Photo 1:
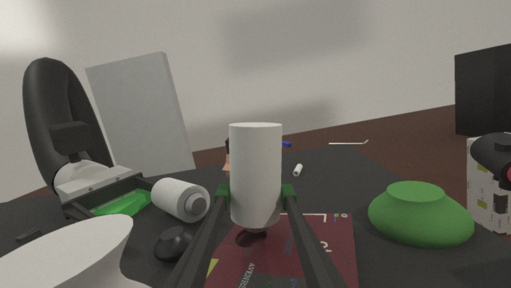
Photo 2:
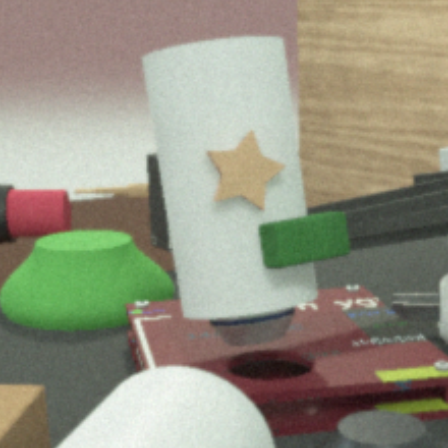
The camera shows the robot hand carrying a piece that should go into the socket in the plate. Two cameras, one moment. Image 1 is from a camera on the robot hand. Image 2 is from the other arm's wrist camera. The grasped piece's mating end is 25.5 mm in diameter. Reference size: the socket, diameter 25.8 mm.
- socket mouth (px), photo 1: (251, 236)
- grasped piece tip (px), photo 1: (255, 226)
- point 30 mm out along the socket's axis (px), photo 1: (243, 203)
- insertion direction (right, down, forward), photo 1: [0.19, 0.96, 0.20]
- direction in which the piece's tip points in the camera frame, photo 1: [0.00, 0.98, 0.17]
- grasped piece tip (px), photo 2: (255, 339)
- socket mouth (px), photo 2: (270, 364)
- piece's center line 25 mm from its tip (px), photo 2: (243, 256)
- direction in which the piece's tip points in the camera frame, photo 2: [0.14, 0.97, 0.18]
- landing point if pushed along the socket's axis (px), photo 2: (256, 360)
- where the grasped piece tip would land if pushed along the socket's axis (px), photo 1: (257, 233)
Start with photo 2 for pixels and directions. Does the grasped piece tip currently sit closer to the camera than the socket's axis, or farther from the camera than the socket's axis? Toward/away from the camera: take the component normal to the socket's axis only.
farther
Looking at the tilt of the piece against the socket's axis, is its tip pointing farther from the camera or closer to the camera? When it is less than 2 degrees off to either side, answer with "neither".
closer
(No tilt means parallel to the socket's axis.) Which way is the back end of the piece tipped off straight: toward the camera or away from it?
The back end is tipped away from the camera.
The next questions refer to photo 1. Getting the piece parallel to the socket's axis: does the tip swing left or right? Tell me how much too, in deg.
11.1 degrees right
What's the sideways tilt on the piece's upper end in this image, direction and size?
Right, 11.1°
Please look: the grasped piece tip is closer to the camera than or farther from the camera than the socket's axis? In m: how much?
0.0010 m farther
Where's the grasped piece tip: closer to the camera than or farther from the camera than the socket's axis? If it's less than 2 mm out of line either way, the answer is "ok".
ok
